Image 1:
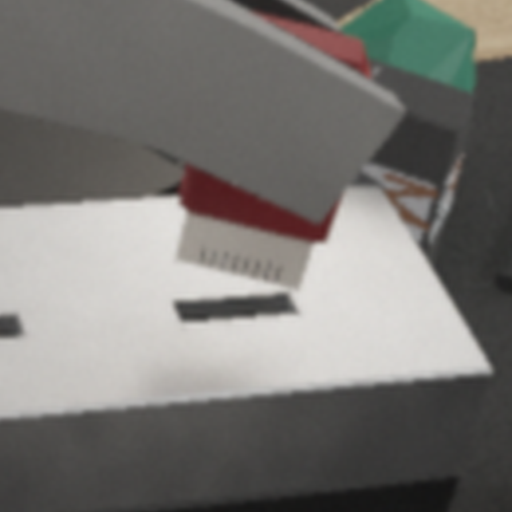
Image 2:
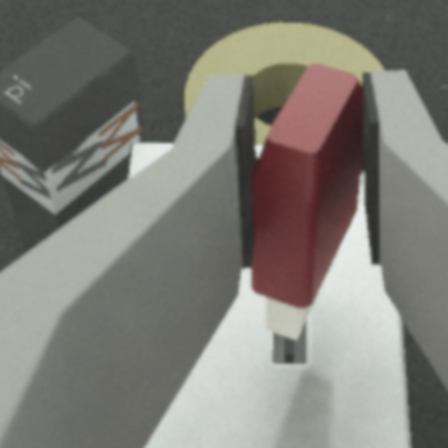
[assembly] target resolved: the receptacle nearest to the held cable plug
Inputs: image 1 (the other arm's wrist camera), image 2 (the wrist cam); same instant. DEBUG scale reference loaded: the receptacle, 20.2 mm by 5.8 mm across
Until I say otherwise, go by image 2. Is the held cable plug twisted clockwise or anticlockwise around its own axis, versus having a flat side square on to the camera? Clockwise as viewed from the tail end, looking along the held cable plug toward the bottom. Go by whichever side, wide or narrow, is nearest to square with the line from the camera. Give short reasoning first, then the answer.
Across its bottom, its midline runs from (289, 284) to (319, 294)
Square to the camera, that would run from (287, 288) to (320, 290)
So it's rolled about 19° clockwise
=> clockwise
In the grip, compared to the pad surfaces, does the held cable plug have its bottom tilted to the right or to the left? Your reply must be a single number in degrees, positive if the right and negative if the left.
-3
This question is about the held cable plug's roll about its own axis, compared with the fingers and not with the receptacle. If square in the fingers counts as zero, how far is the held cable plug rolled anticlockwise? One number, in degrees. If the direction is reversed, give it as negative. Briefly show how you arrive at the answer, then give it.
Across its bottom, its midline runs from (289, 284) to (319, 294)
Square in the fingers, that would run from (287, 289) to (320, 289)
So it's rolled about 22° clockwise
=> -22
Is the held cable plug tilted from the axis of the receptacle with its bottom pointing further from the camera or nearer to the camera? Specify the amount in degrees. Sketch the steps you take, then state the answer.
If it were straight, the held cable plug would be seen about 32° from end-on
It's seen about 37° from end-on
Its tail end leans 37 - 32 = 5° further from the camera, so its bottom points nearer to the camera
=> nearer, 5°
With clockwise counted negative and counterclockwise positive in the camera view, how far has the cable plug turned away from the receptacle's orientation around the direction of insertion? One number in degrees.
-22°
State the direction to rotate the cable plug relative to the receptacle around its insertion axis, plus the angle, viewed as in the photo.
counterclockwise, 22°
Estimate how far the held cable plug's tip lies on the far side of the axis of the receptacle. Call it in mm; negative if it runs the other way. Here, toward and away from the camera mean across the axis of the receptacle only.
-1.8
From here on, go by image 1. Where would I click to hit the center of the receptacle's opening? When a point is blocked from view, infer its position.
(236, 307)
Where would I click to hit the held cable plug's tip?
(238, 267)
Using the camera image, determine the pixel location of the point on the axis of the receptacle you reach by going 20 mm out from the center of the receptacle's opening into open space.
(255, 204)
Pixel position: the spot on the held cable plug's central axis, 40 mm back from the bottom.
(303, 40)
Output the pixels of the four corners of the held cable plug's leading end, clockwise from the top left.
(177, 242), (300, 272), (299, 292), (173, 261)
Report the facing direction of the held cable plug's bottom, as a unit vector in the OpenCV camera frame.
[-0.12, 0.74, 0.66]
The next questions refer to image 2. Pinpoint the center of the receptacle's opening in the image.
(289, 311)
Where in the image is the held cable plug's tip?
(304, 289)
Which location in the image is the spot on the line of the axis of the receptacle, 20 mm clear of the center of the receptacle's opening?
(292, 244)
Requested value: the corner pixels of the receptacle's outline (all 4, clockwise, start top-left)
(273, 261), (306, 261), (307, 364), (272, 363)
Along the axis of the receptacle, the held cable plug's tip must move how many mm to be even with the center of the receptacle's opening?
9.9 mm
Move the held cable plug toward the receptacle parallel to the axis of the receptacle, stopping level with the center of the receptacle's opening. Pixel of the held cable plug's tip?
(302, 321)
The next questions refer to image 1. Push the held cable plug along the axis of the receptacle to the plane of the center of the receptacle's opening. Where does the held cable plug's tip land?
(228, 317)
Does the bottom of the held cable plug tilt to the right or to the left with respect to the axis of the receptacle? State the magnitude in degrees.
left, 5°
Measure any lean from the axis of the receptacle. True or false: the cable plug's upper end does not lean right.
false
